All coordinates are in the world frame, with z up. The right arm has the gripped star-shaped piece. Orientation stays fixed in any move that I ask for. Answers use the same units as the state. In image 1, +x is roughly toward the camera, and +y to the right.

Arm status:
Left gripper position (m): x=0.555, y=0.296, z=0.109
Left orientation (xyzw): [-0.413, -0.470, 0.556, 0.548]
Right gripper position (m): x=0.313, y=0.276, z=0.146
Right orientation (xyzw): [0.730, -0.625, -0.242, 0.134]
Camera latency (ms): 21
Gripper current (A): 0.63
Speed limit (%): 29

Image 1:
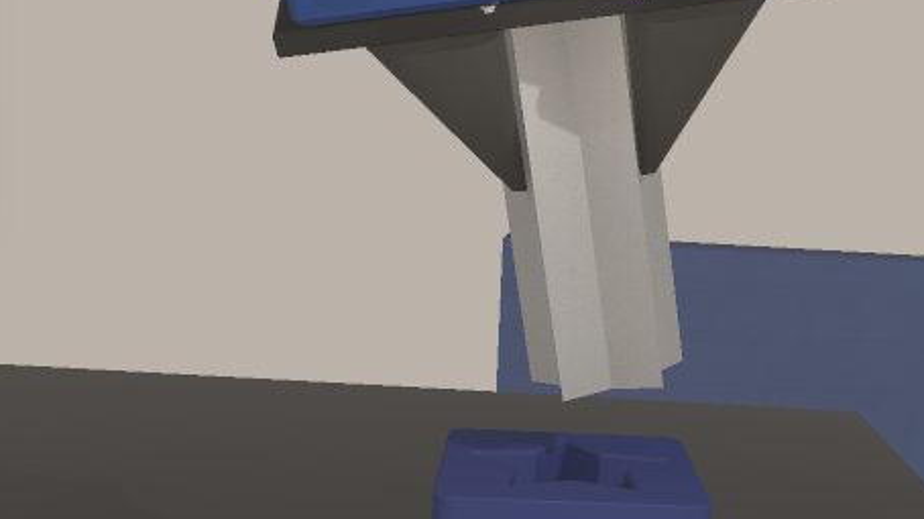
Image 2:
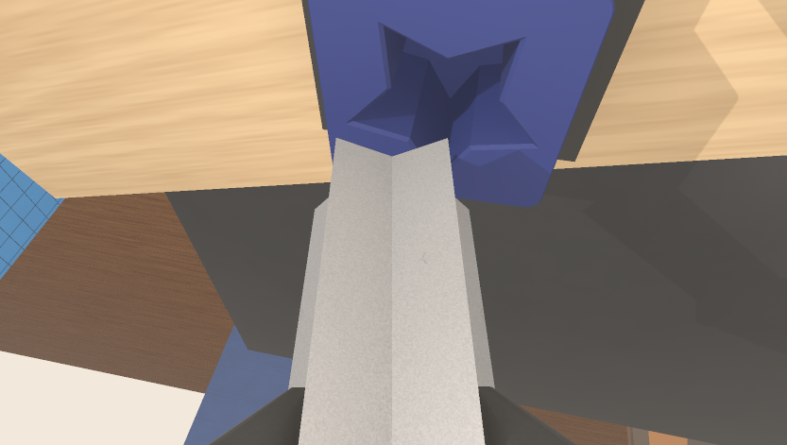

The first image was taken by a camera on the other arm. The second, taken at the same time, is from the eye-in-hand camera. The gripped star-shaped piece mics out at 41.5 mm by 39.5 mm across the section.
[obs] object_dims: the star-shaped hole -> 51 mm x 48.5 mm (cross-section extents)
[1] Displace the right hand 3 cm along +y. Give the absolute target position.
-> x=0.313, y=0.306, z=0.146
